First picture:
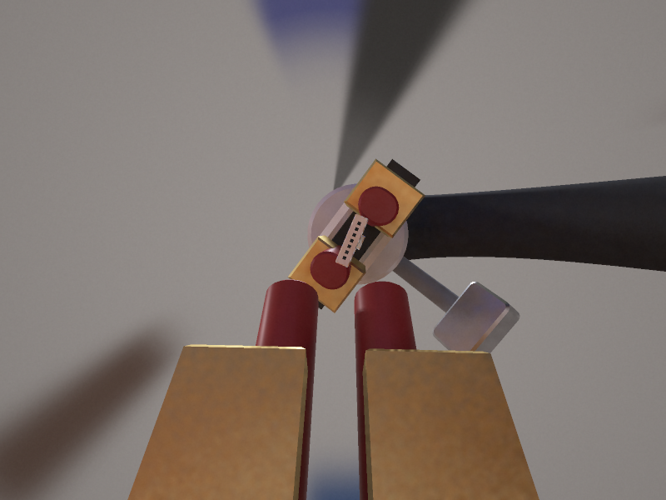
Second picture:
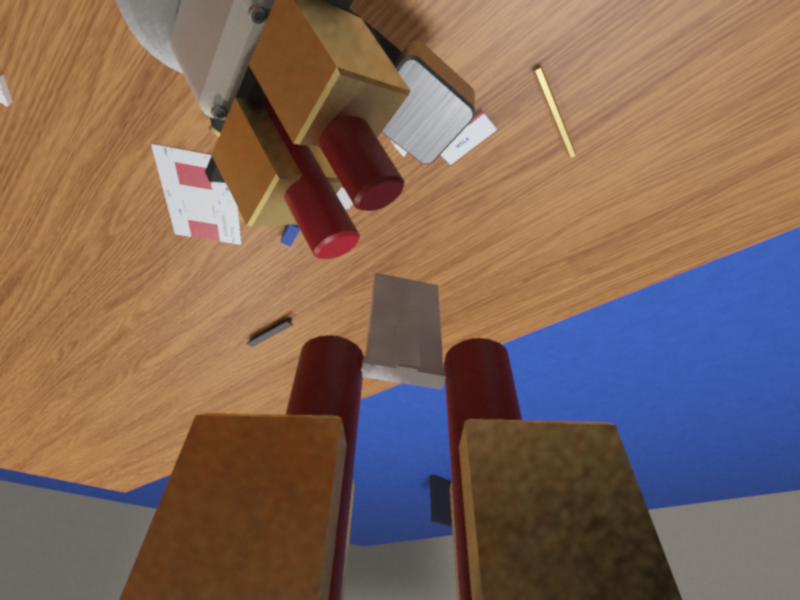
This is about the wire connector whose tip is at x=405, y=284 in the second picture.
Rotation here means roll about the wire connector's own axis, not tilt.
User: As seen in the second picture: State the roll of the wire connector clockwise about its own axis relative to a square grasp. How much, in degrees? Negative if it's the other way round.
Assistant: +14
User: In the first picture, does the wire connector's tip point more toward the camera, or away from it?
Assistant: Toward
